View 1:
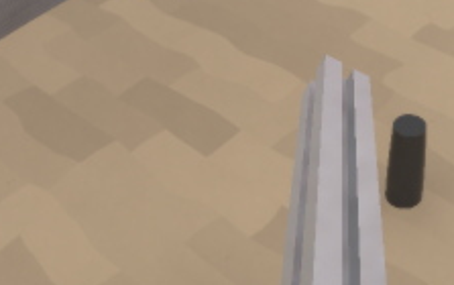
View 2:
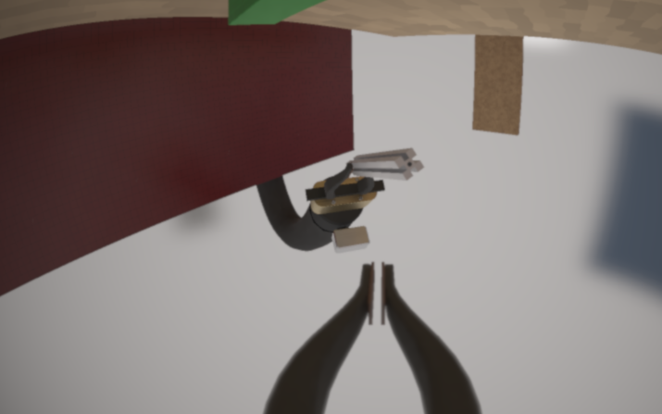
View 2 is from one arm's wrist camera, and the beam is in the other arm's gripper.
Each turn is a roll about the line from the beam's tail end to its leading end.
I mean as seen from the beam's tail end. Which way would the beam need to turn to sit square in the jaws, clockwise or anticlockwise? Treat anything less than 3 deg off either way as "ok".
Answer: anticlockwise
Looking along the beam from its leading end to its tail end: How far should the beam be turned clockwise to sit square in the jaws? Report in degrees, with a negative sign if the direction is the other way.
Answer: 29
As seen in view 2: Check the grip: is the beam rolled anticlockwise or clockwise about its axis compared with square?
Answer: anticlockwise
